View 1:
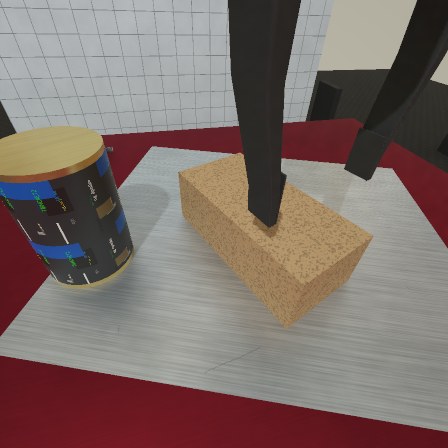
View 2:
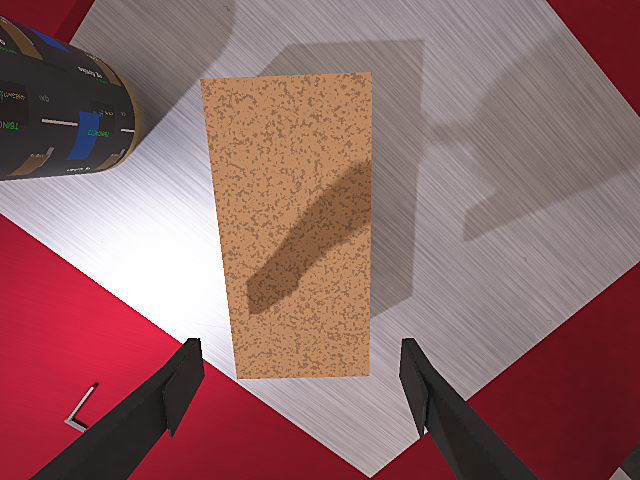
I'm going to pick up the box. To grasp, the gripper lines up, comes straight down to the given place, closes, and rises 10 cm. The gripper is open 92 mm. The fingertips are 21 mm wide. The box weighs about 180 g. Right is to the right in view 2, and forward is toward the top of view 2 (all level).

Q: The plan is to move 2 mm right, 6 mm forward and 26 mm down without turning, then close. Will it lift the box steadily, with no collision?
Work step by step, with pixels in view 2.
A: Open fingertips: (223, 318) and (393, 318)
Their height above the table: 63 mm
Way in: clear.
Between the pads: nothing. They close 7 mm short of it.
Answer: No.
